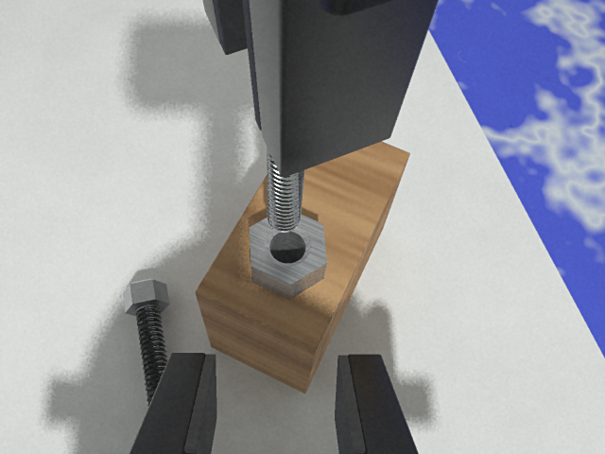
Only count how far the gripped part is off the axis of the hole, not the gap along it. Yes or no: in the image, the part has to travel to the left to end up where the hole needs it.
No

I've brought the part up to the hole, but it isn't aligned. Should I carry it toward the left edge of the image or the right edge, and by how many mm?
The right edge, 1.3 mm

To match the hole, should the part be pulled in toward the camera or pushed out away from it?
Pulled in
